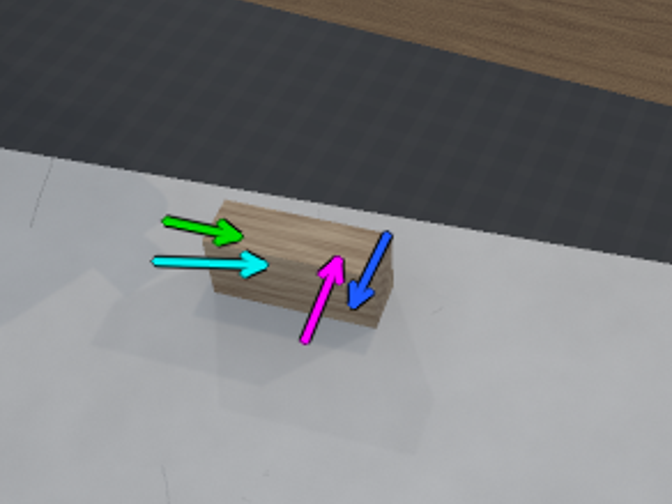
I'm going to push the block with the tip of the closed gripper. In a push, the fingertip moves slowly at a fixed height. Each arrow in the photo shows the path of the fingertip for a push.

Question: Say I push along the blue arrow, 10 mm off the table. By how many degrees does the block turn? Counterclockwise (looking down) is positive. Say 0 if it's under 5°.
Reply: -43
